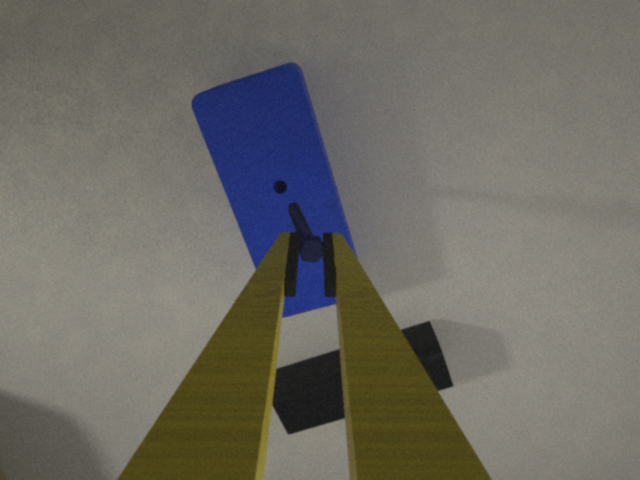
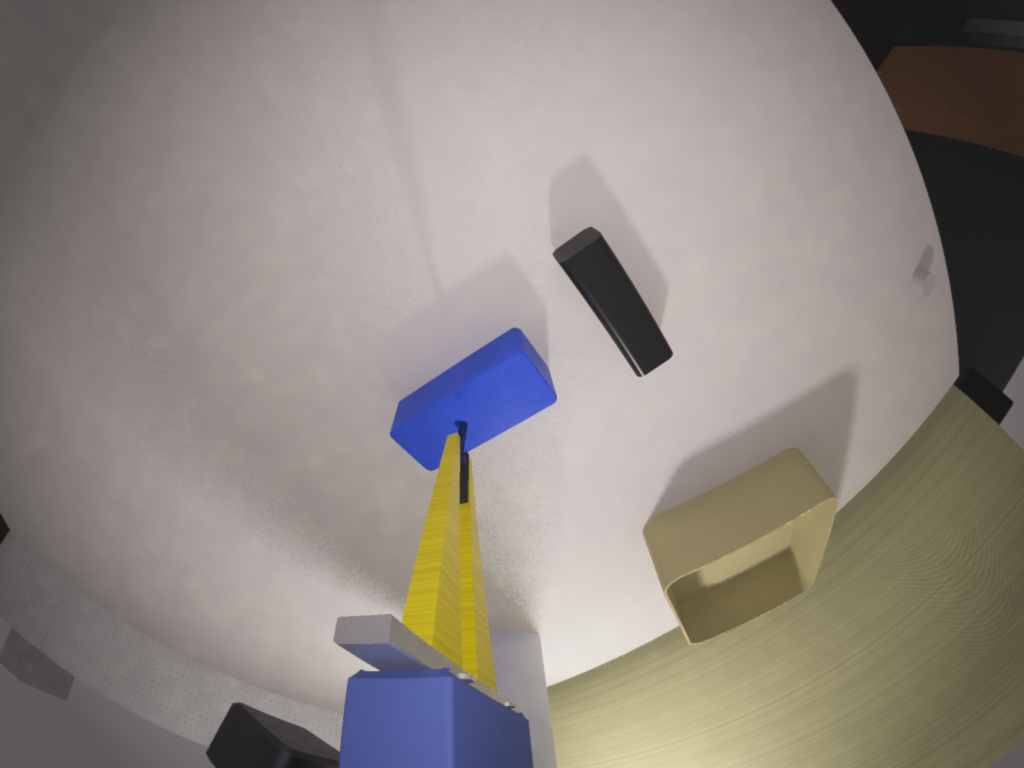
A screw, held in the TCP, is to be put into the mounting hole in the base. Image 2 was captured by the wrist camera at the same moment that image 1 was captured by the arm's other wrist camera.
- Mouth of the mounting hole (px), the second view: (459, 423)
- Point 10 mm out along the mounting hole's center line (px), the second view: (458, 436)
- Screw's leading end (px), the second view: (463, 424)
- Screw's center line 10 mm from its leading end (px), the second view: (461, 434)
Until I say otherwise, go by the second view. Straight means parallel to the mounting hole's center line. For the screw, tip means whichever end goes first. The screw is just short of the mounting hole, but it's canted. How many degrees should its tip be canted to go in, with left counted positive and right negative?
+3.6°
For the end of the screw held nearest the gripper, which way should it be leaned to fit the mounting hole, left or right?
right
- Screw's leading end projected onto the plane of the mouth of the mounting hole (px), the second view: (464, 414)
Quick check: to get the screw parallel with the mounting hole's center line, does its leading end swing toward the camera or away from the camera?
Toward
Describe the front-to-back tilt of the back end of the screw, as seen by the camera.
Leaning toward the camera
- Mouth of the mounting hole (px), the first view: (279, 187)
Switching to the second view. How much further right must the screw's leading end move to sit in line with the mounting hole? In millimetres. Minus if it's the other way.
-2
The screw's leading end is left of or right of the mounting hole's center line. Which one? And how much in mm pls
Right, 2 mm
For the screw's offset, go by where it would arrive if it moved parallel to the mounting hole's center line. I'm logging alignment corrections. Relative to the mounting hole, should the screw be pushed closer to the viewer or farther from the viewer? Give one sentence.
It should be pushed farther from the viewer.
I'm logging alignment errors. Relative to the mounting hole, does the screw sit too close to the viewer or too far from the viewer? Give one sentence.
It sits too close to the viewer.
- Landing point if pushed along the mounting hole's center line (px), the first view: (294, 200)
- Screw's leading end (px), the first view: (293, 207)
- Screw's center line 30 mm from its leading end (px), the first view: (310, 246)
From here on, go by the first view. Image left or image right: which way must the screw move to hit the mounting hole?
Image left
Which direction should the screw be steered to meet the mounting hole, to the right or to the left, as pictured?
It should be steered to the left.
